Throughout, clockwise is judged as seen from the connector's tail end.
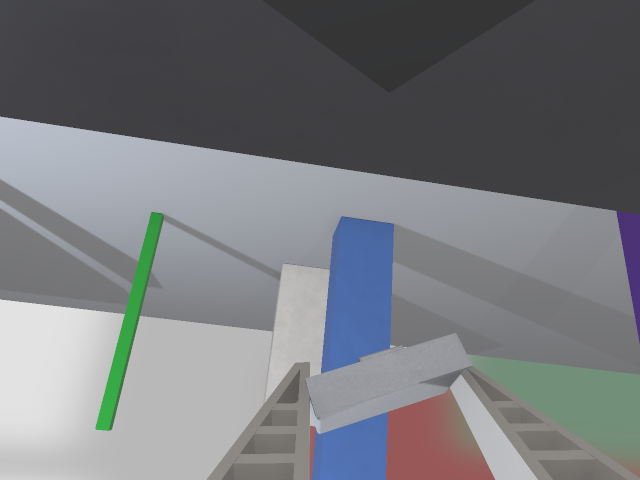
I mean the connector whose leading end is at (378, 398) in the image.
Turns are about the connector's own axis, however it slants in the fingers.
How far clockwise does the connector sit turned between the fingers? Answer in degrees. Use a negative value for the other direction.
-16.5
